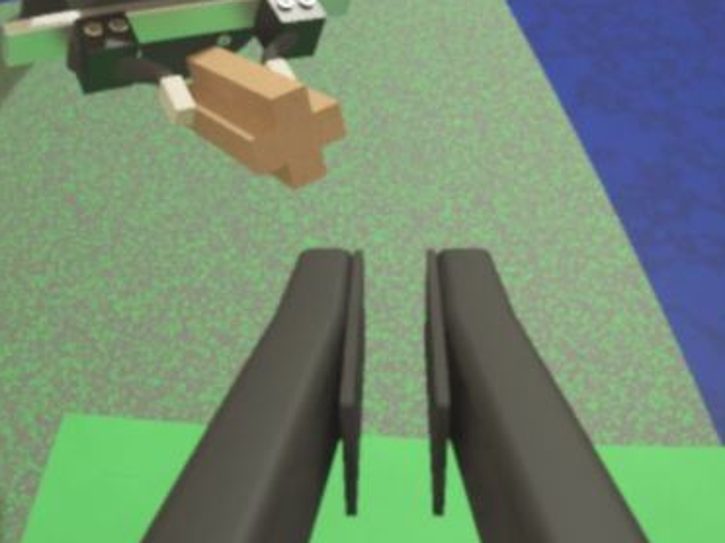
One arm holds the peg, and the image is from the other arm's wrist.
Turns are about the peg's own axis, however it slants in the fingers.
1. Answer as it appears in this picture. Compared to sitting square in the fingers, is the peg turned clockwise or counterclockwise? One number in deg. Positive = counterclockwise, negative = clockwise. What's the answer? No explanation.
13
